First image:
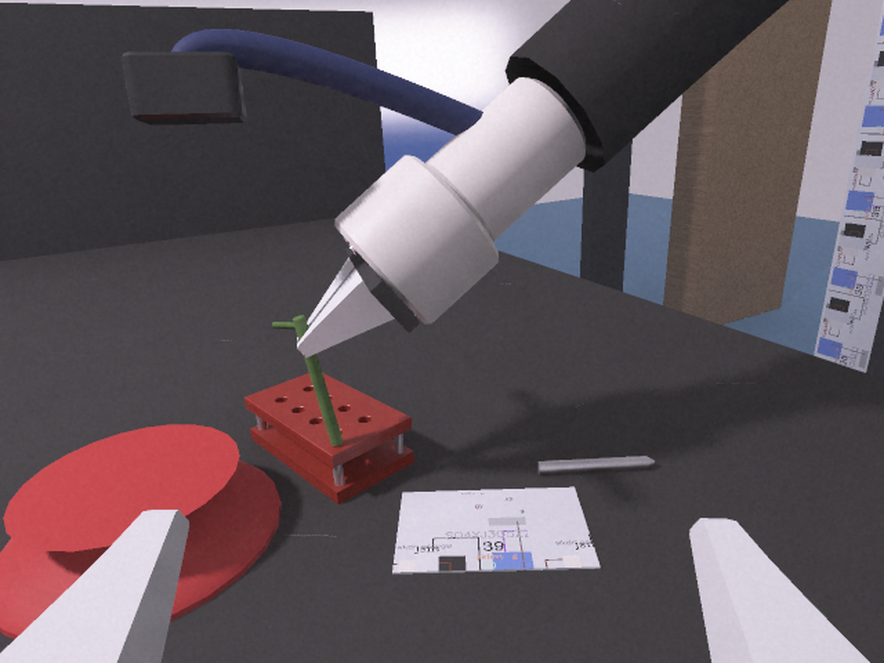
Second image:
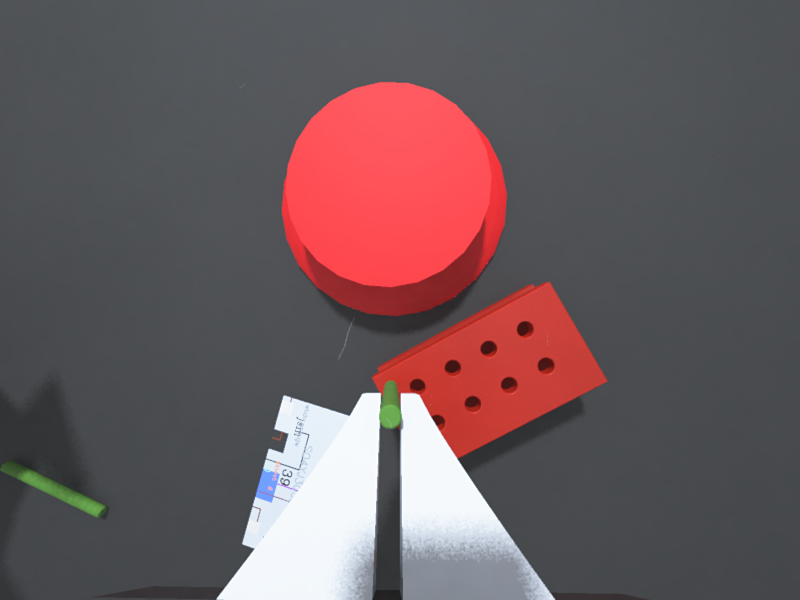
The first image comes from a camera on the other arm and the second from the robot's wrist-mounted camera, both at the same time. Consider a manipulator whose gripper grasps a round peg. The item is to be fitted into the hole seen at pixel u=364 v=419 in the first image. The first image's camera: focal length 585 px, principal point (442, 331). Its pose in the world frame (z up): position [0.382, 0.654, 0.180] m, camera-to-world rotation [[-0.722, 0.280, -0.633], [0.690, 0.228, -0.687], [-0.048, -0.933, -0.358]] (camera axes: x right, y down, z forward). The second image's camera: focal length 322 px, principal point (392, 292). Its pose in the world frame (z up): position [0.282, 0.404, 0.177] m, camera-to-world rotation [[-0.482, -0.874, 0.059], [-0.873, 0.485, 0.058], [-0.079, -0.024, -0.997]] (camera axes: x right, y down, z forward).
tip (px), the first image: (337, 443)
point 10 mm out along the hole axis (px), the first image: (362, 402)
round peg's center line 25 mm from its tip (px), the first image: (323, 398)
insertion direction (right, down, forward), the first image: [0.05, 0.93, 0.36]
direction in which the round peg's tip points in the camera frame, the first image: [0.21, 0.93, 0.31]
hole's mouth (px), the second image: (437, 423)
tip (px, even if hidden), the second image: (390, 386)
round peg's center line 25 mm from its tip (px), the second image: (390, 394)
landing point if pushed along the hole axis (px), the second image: (391, 386)
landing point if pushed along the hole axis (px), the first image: (337, 444)

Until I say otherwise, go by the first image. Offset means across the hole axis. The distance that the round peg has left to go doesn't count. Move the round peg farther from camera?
Yes

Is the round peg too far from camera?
No

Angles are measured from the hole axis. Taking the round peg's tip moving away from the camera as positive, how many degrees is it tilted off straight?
-4°

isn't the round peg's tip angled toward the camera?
yes

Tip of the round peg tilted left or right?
Right

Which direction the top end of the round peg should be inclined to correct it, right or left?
It should be inclined to the right.
